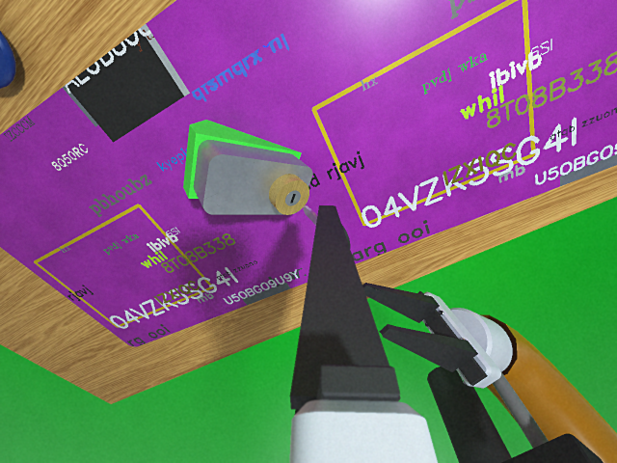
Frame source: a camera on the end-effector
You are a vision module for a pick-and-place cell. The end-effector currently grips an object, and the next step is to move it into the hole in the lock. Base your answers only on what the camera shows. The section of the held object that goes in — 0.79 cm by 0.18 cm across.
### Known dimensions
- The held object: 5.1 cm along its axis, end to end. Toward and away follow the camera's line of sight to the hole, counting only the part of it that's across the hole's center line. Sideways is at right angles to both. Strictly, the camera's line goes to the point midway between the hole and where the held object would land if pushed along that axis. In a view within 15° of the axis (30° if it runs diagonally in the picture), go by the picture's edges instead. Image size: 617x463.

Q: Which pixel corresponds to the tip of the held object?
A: (304, 207)
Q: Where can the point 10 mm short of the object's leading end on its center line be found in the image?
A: (311, 214)
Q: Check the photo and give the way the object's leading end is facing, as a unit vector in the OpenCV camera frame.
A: [-0.53, -0.57, 0.63]
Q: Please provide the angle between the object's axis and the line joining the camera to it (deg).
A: 46.4°
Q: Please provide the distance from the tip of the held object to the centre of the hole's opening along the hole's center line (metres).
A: 0.0205 m
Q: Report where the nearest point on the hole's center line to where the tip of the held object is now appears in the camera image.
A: (306, 211)
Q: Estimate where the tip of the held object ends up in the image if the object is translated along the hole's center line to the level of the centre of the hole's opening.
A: (290, 194)
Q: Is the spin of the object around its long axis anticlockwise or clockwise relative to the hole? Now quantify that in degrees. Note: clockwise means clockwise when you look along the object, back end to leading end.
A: Hard to tell from this view: probably between 17.0° anticlockwise and 49.0° anticlockwise. I'd look again from closer, or from another side.
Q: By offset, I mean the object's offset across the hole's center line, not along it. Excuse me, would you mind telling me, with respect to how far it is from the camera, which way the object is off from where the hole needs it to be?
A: Too near the camera
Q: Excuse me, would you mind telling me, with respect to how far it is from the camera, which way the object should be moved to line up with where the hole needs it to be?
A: Farther from the camera
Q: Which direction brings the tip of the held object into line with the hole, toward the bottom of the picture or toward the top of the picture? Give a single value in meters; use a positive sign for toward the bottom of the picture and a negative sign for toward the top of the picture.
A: 0.0009
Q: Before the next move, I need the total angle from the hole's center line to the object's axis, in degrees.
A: 0.0°
